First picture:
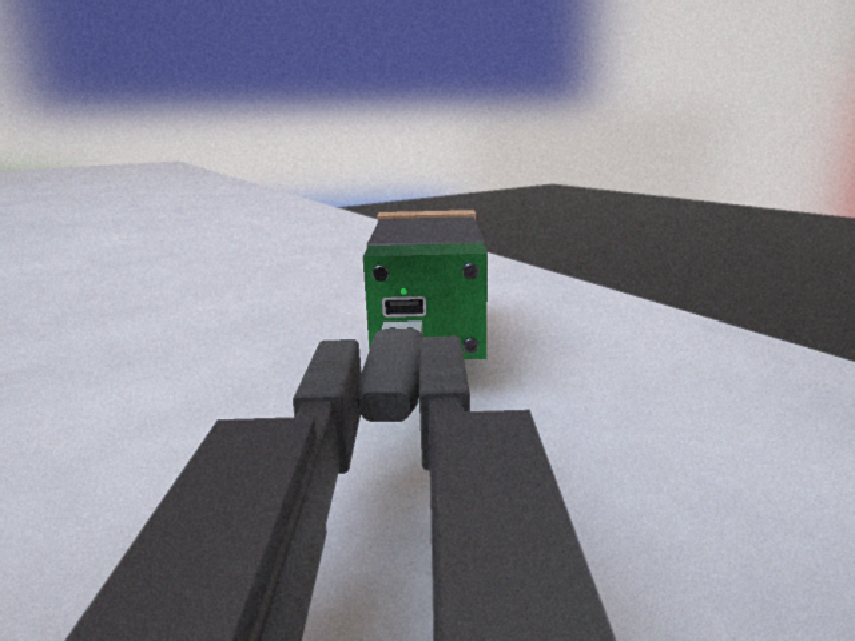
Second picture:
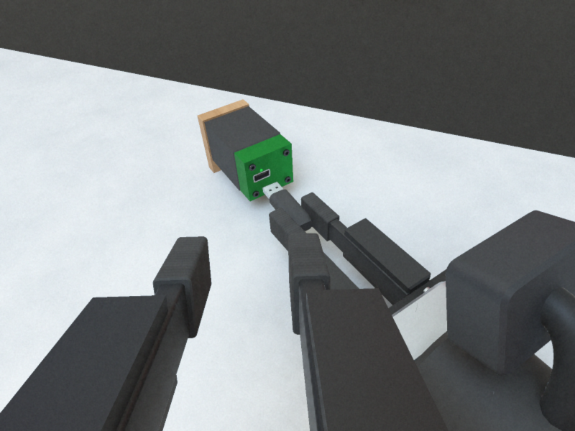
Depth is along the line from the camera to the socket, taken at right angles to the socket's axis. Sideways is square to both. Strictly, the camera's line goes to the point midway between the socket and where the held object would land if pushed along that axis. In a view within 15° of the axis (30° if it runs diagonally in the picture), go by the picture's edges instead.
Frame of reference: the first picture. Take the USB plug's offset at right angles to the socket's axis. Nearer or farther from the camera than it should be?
farther
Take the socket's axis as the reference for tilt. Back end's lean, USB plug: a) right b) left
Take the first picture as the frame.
b
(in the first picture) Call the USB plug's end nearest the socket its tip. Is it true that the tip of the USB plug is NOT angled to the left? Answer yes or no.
yes
